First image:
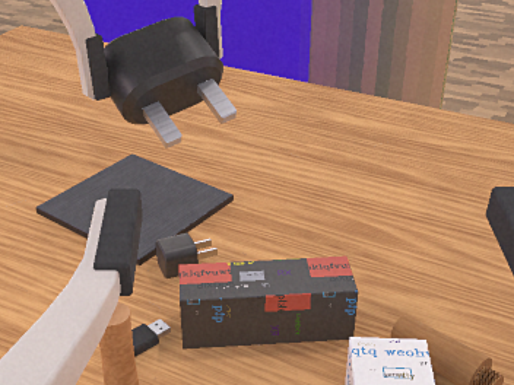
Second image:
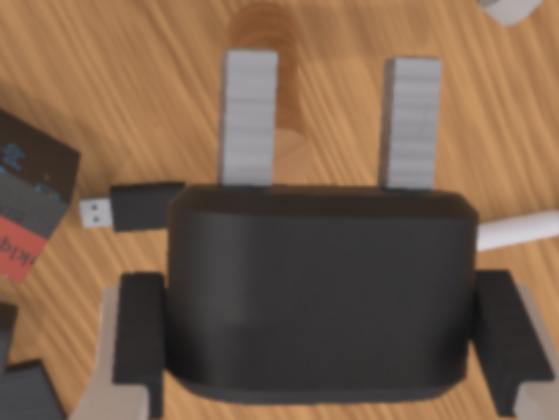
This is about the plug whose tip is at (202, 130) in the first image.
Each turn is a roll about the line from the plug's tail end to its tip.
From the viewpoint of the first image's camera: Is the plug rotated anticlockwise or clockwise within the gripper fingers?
Anticlockwise
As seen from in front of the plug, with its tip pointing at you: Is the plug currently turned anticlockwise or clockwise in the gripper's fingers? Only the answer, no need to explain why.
Anticlockwise
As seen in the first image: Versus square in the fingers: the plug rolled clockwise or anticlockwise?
Anticlockwise
